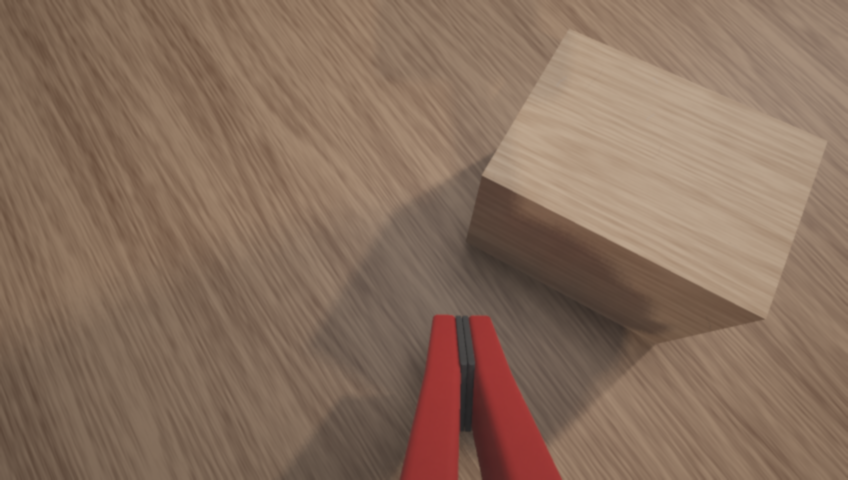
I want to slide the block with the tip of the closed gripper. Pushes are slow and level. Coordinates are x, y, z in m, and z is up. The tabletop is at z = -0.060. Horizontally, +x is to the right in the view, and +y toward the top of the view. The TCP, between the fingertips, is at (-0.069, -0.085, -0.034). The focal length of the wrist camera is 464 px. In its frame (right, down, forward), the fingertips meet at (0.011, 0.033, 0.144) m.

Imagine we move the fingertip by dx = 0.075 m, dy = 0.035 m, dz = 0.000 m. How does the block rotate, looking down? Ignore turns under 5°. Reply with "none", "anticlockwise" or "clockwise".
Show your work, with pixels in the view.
The push goes from (460, 345) to (683, 238).
In the view, it goes mostly right.
The center of mass is at (616, 199). Projected to the push's height, it's at (612, 203).
The push's line passes below the center of mass.
Pushing right, below the center of mass, turns it counterclockwise.
Answer: anticlockwise
